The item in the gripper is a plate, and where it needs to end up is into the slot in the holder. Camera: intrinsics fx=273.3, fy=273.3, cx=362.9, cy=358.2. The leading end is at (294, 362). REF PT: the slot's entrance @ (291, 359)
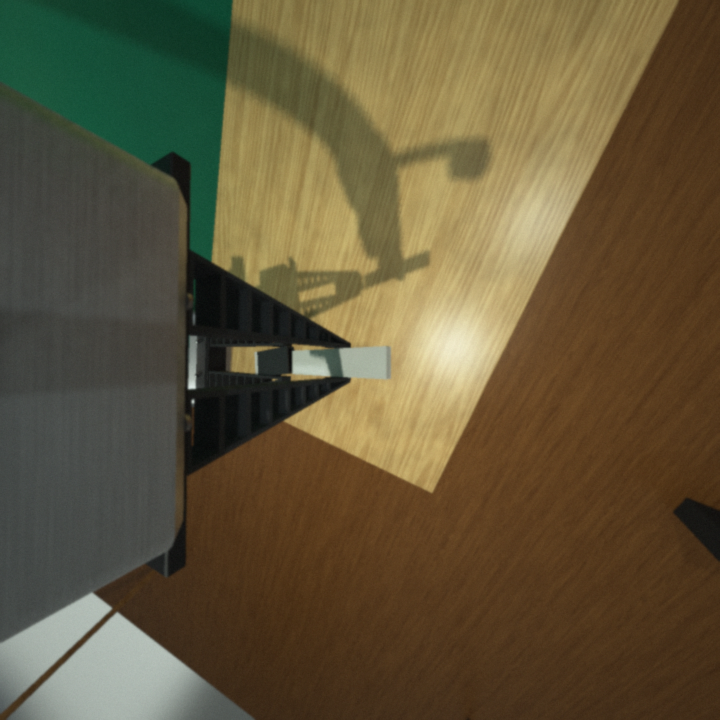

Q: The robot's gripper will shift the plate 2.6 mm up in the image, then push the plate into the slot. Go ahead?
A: Not yet. Tilt the plate's rear end 4.4 degrees up in the image and 9.9 degrees away from the camera, pivoting on its leading end. Then make that move, and guide it straight in.

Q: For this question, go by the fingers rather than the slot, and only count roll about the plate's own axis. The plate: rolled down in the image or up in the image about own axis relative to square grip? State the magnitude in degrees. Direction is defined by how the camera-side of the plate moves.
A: 0.0 degrees

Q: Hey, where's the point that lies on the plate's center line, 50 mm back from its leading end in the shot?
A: (335, 362)

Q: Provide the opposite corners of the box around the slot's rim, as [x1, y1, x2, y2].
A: [288, 347, 294, 371]

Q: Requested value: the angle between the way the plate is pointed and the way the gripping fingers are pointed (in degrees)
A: 73.6 degrees

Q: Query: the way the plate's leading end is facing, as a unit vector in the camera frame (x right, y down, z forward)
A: [-0.72, 0.01, 0.69]

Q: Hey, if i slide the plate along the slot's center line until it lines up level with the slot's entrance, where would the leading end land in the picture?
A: (291, 362)
